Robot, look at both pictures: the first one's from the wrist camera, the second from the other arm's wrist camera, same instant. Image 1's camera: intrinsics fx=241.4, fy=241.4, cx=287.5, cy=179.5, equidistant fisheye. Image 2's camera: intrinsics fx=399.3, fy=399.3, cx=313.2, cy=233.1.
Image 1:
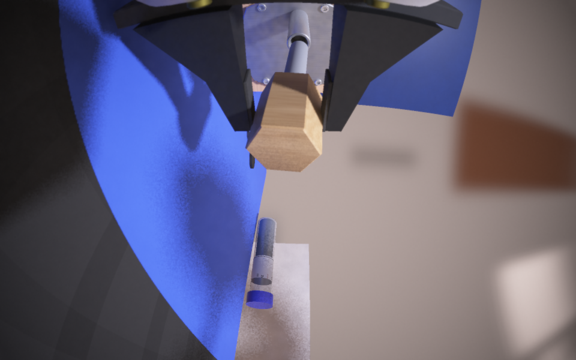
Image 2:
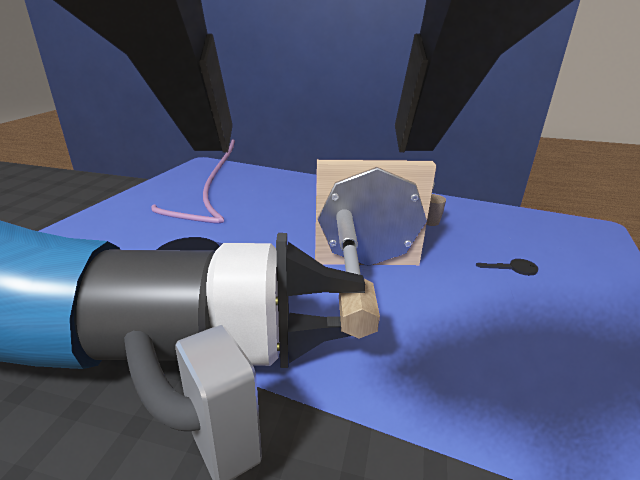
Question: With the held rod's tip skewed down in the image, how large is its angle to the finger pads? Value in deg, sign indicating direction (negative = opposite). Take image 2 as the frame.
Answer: -6

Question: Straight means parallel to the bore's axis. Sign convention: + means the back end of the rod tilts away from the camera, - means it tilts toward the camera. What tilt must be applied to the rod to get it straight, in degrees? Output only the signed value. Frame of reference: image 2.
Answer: -4

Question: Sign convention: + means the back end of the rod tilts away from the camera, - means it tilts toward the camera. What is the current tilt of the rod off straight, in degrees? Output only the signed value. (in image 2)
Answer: +4

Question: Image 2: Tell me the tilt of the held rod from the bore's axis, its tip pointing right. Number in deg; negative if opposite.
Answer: +1
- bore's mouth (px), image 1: (298, 43)
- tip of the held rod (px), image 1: (299, 48)
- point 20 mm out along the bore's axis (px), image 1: (298, 58)
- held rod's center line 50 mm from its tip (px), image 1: (290, 101)
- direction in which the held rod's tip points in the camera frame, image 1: [0.10, -0.83, 0.55]
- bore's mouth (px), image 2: (349, 245)
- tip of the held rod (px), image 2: (349, 250)
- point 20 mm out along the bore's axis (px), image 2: (351, 259)
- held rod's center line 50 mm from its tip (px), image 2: (356, 294)
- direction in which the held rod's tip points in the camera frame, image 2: [-0.01, -0.54, 0.84]
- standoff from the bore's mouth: 7.3 mm
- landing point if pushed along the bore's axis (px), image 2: (349, 245)
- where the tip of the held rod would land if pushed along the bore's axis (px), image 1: (298, 43)

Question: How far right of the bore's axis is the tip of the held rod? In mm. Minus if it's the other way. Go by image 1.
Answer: +0.1

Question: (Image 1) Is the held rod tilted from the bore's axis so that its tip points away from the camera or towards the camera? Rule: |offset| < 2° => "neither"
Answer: neither
